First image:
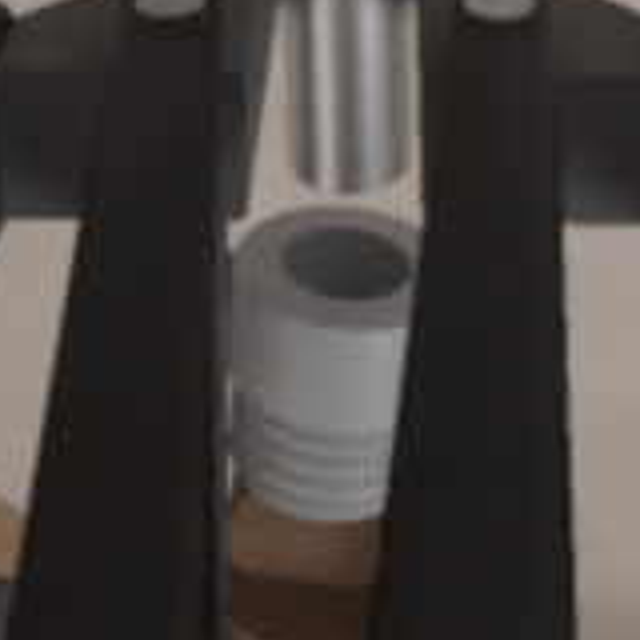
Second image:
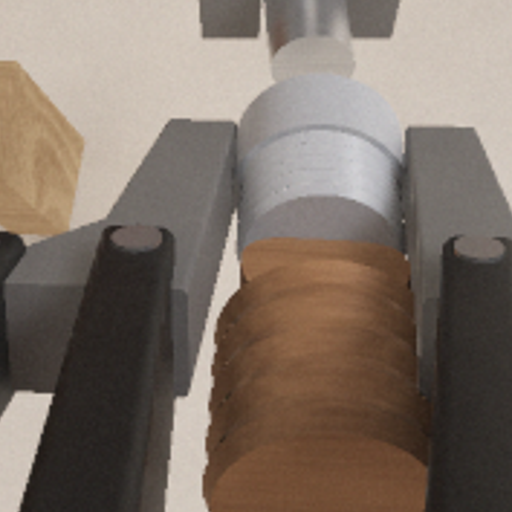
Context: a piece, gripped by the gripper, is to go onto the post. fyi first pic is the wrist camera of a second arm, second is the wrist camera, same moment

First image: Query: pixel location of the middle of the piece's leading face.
[346, 262]
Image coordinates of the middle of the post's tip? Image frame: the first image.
[349, 152]
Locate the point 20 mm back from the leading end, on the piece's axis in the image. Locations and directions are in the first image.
[326, 449]
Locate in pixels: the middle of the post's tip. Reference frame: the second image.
[313, 66]
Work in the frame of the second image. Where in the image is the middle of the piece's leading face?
[318, 140]
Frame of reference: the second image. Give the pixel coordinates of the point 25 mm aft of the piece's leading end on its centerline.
[322, 283]
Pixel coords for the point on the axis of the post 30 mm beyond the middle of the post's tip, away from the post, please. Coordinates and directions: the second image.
[337, 251]
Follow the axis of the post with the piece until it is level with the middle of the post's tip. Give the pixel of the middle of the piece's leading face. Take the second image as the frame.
[309, 68]
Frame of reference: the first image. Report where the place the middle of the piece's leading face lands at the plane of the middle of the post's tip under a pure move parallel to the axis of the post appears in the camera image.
[344, 150]
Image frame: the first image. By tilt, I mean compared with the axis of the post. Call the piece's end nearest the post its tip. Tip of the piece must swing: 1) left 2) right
1
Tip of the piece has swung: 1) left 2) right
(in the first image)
2
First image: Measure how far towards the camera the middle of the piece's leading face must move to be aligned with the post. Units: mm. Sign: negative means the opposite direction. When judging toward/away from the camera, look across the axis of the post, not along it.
0.3
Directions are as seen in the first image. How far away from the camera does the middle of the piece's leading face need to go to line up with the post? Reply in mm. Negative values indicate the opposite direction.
-0.3
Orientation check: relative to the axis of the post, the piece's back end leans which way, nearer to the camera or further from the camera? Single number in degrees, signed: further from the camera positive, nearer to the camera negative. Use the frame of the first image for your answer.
-11
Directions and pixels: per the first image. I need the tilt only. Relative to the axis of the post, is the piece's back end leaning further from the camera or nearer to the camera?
Nearer
